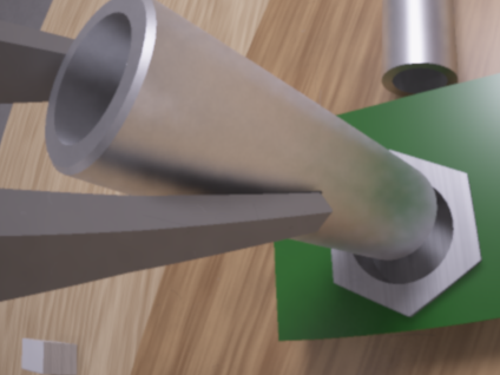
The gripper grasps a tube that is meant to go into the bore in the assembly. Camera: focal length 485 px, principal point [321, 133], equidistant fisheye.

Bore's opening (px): [399, 230]
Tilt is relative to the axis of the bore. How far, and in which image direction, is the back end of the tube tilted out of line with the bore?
9.2° to the left
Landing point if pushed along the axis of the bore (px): [397, 215]
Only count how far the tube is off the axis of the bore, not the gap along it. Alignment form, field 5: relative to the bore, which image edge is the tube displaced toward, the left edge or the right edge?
Left edge
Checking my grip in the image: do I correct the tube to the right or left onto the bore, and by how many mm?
Right, 0.8 mm
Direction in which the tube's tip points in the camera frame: [0.55, 0.32, 0.77]
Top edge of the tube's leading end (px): [388, 164]
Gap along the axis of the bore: 9.7 mm
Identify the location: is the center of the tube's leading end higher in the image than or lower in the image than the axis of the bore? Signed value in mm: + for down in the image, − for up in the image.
-5.9
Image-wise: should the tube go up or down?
Down
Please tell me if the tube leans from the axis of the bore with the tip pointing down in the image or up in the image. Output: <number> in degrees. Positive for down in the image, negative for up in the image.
-0.6
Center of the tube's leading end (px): [390, 210]
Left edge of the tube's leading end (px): [347, 217]
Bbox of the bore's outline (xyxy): [349, 177, 453, 284]
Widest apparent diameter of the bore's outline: 109 px
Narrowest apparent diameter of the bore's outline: 101 px
